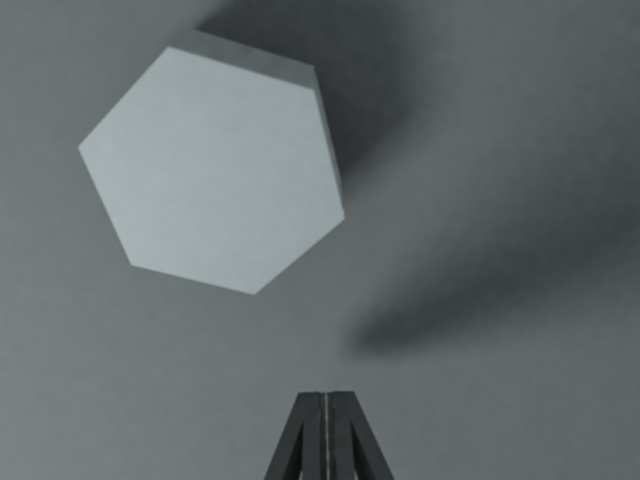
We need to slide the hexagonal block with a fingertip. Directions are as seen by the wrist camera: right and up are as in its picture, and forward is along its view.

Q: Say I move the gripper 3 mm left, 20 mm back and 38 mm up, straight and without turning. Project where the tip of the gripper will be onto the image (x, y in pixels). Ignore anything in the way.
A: (304, 174)

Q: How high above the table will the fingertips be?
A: 10 mm

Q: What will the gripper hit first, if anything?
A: The hexagonal block
